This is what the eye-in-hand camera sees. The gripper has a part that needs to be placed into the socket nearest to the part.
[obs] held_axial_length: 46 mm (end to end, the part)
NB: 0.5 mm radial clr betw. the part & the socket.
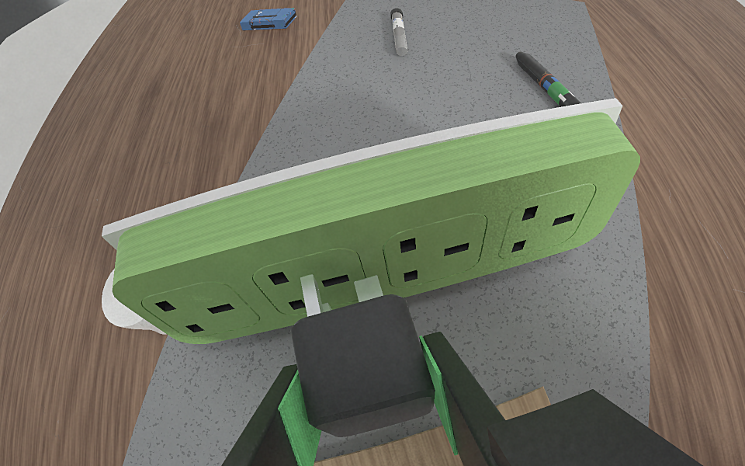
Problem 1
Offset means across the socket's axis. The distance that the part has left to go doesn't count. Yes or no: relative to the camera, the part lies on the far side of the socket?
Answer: No
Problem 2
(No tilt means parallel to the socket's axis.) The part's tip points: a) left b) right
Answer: a
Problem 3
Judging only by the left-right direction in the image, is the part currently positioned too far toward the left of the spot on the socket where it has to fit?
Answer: No
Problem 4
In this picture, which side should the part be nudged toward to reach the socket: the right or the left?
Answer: It should be nudged toward the left.
